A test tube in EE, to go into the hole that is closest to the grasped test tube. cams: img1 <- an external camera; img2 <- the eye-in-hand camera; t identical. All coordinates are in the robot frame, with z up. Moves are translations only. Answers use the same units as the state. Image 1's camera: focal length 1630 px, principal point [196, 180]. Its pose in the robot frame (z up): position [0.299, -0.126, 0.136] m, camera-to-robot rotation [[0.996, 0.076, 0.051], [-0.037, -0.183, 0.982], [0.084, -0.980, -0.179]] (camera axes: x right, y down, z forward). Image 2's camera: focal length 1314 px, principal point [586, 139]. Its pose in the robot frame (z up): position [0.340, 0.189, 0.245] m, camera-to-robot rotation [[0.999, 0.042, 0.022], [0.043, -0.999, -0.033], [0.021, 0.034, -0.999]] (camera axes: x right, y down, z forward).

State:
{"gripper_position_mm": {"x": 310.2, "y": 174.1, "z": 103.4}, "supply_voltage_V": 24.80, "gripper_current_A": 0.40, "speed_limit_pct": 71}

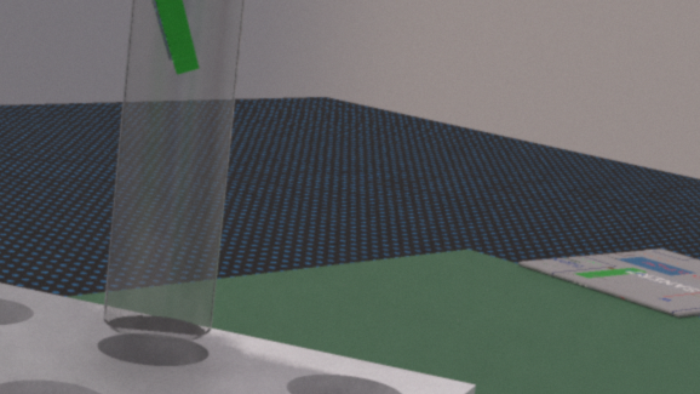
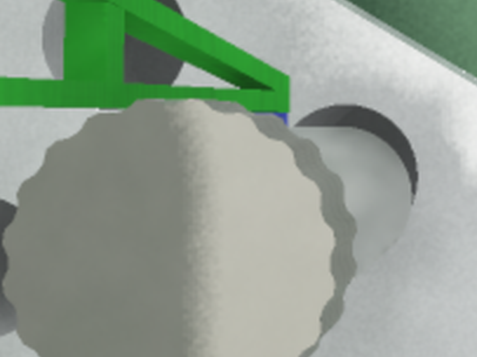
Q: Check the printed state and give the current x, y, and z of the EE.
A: {"x": 310.2, "y": 174.1, "z": 103.4}
